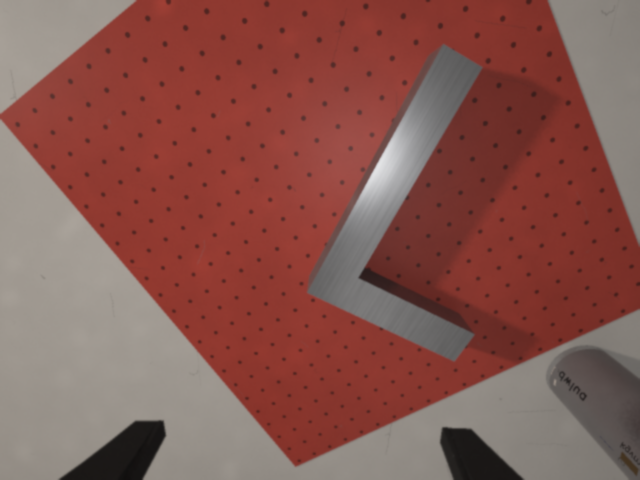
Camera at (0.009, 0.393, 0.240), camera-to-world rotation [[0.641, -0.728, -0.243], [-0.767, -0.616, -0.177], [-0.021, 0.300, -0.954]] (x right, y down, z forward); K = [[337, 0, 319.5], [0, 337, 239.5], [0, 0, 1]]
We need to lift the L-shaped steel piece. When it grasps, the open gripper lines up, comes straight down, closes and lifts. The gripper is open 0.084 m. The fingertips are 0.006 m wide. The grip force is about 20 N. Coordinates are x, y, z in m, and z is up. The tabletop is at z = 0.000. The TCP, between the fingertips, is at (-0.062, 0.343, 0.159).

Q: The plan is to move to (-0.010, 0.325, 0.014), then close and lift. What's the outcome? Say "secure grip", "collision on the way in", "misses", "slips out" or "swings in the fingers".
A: swings in the fingers

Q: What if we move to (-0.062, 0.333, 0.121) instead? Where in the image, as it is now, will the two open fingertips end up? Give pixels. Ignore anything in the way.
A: (227, 365) and (428, 369)

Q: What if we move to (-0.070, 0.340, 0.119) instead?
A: (203, 364) and (400, 368)
